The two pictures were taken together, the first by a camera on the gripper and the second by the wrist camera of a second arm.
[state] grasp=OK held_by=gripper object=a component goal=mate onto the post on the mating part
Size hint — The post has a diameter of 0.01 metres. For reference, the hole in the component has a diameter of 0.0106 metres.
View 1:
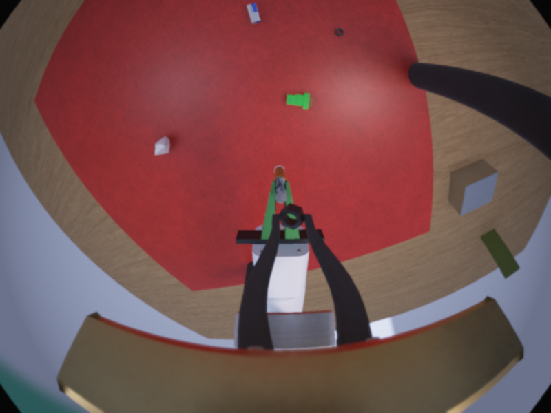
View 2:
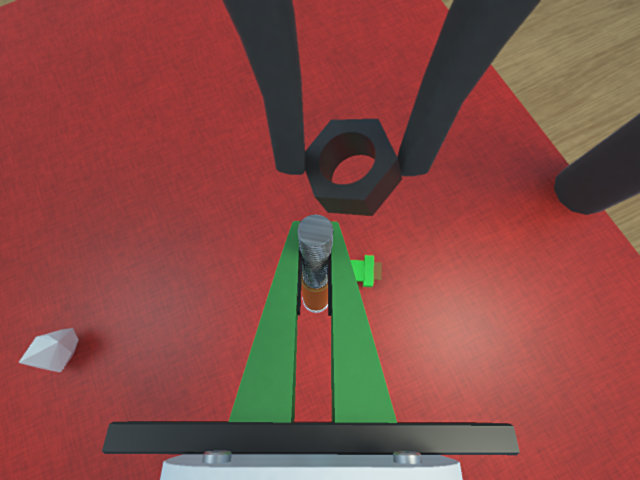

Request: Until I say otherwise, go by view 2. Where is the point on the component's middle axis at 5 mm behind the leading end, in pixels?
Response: [351, 166]
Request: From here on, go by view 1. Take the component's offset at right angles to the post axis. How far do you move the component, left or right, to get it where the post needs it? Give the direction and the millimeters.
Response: 8.5 mm left
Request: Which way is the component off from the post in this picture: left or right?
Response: right
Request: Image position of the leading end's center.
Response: [293, 212]
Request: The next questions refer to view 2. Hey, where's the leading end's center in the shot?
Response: [356, 178]
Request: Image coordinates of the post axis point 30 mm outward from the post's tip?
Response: [314, 157]
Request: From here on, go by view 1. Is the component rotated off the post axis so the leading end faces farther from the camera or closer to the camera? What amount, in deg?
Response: 6 degrees closer
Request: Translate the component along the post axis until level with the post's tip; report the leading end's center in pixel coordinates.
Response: [291, 198]
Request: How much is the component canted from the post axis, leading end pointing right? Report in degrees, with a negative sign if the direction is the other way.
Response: +20
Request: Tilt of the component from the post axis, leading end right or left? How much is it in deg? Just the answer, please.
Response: 20 degrees right
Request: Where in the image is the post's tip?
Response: [281, 198]
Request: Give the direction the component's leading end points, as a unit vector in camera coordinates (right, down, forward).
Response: [0.33, -0.57, 0.75]
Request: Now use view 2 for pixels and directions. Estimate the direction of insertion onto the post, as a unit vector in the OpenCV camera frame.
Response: [-0.01, 0.42, 0.91]
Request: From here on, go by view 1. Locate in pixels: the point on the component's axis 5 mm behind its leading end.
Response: [291, 217]
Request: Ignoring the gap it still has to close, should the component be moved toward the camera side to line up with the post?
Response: Yes
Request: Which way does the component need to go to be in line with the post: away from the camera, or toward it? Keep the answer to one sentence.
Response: It needs to go toward the camera.
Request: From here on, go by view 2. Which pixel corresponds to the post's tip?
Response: [315, 229]
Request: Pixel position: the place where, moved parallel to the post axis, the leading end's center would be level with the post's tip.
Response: [347, 229]
